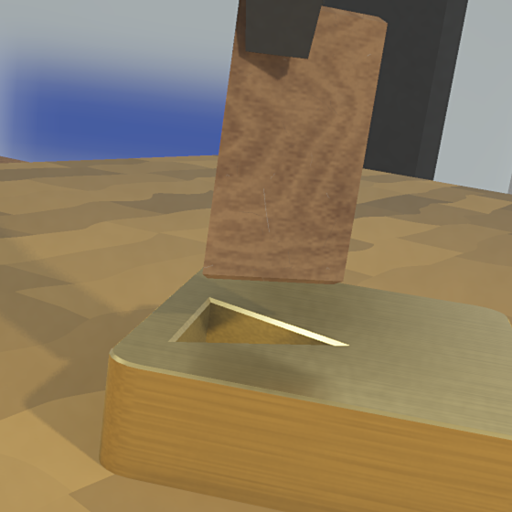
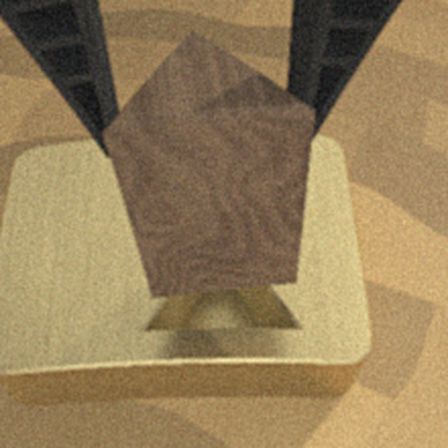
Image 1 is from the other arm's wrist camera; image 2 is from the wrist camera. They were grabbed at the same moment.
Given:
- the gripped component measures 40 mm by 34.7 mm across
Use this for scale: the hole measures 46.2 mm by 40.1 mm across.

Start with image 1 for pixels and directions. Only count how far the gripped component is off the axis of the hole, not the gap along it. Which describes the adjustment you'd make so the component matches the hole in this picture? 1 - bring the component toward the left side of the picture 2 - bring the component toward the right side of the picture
1
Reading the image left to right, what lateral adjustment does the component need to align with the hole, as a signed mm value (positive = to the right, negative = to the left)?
-1.0 mm
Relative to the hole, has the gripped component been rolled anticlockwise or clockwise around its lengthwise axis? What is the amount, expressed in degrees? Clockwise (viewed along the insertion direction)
Anticlockwise, 5°
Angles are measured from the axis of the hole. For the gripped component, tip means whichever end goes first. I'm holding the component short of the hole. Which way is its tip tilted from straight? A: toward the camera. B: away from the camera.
A
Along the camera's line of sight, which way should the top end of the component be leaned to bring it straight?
Toward the camera
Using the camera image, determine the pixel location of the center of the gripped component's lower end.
[254, 272]
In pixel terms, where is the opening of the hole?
[242, 326]
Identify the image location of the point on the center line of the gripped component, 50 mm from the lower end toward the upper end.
[283, 76]
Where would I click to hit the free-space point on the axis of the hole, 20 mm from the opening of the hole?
[253, 253]
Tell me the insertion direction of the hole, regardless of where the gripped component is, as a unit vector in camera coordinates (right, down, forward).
[-0.12, 0.95, 0.27]
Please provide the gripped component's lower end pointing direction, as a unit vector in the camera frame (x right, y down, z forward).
[-0.13, 0.96, 0.23]
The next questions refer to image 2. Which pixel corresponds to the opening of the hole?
[220, 290]
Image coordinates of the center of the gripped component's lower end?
[220, 260]
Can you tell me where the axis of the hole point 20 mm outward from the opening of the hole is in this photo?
[220, 252]
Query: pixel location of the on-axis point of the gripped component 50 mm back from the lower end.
[208, 135]
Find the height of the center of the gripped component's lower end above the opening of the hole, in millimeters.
15.0 mm
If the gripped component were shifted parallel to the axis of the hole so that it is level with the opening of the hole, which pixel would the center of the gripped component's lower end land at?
[220, 287]
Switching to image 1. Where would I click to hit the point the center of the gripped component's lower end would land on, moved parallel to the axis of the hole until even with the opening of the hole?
[246, 327]
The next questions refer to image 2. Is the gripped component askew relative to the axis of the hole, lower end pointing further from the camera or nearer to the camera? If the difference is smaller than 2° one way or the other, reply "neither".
neither
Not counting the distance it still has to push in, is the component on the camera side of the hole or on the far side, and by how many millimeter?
On the far side, 1.0 mm.
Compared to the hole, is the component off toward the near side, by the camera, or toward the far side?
Toward the far side, 1.0 mm.
